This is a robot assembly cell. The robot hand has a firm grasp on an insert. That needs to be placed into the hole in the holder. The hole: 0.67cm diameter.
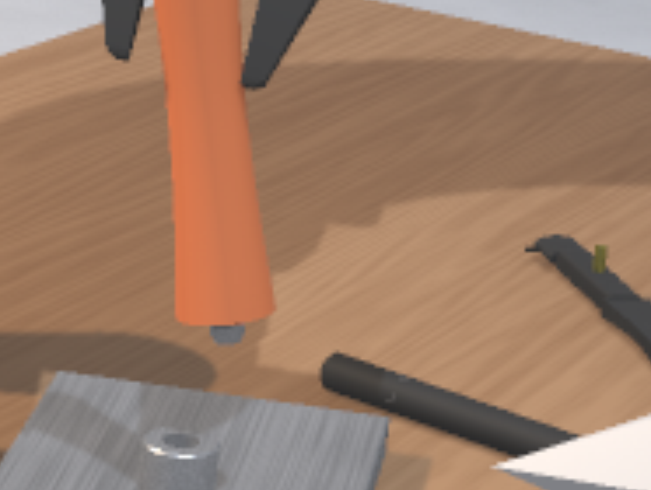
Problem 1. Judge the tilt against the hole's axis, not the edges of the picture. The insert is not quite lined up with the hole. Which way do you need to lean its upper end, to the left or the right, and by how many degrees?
To the right, 10°
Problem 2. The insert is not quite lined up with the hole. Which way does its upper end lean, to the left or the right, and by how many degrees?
To the left, 10°
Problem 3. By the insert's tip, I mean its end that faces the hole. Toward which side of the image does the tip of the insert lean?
Right
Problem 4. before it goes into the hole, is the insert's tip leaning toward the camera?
yes
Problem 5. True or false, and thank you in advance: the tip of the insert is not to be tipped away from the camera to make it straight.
False
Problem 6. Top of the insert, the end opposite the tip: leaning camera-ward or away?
Away
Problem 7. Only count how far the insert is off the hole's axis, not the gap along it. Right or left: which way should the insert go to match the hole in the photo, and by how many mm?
Left, 6.7 mm
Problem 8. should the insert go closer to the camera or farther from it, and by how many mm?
closer to the camera, 6.4 mm
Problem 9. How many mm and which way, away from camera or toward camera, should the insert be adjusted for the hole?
6.4 mm toward the camera.
